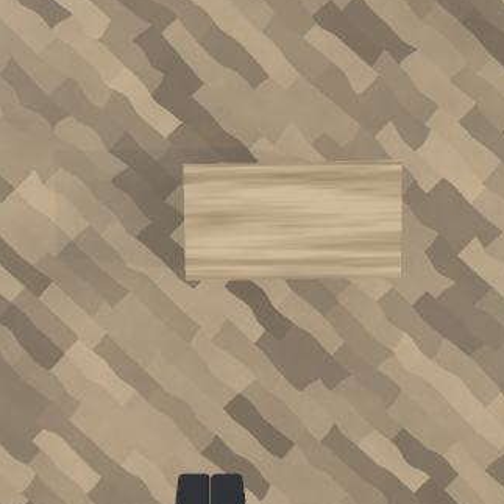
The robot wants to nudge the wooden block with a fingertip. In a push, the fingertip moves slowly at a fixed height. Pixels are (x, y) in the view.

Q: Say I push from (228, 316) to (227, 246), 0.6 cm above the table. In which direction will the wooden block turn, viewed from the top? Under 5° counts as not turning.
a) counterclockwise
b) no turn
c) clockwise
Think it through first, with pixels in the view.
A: In the view, it goes mostly up.
The center of mass is at (283, 221). Projected to the push's height, it's at (278, 222).
The push's line passes left of the center of mass.
Pushing up, left of the center of mass, turns it clockwise.
Answer: c
